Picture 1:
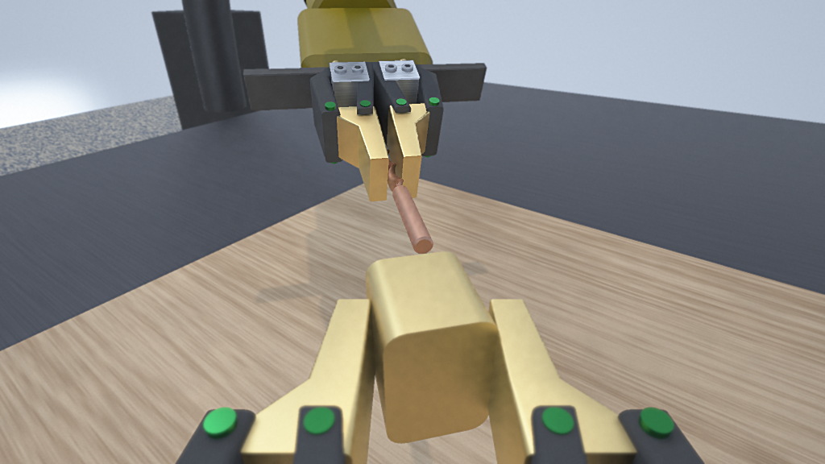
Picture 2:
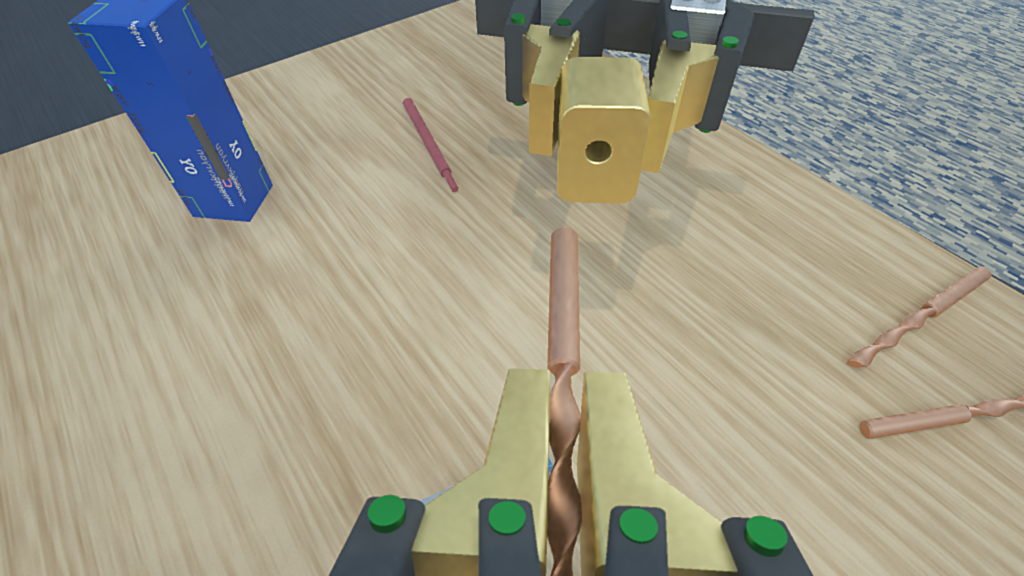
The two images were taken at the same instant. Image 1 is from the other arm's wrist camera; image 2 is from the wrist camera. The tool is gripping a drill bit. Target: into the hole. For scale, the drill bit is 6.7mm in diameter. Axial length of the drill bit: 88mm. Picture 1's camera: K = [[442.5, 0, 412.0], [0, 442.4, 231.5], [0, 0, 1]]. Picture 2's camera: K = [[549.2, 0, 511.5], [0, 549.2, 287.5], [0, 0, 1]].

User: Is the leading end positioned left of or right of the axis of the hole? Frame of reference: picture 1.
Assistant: Right
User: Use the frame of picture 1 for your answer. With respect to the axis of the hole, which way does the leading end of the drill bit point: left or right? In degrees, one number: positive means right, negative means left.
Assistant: -1
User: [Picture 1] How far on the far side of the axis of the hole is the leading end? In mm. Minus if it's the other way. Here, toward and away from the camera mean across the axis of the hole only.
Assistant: 6.3
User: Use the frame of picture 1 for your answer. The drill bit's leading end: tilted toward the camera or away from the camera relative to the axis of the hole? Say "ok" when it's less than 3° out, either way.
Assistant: ok
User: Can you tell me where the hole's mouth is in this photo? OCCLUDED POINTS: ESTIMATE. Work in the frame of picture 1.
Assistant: (416, 300)
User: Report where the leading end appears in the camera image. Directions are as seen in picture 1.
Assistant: (423, 246)
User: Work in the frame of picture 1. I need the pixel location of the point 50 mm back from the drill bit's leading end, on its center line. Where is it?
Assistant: (395, 181)
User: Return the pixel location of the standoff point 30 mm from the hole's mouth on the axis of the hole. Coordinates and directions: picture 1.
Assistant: (394, 240)
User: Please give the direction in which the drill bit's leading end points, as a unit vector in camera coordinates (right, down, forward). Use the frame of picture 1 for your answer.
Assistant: [0.21, 0.51, -0.83]
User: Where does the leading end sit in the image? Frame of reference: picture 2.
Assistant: (564, 235)
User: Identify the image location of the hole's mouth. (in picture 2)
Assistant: (598, 152)
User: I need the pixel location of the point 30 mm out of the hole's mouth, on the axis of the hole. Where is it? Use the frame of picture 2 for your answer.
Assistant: (603, 226)
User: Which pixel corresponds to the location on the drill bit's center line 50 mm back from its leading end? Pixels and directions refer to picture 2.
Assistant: (563, 417)
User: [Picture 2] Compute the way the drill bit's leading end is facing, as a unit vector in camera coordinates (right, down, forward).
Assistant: [0.07, -0.75, 0.66]
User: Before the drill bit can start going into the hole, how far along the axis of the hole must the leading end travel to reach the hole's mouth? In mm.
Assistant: 29.9 mm
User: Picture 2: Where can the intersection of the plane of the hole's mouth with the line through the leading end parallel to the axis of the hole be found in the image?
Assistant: (564, 161)
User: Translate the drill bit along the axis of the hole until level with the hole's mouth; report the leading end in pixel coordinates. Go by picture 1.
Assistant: (451, 305)
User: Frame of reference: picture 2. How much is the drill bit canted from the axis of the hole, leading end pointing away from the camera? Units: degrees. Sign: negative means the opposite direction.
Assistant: 1
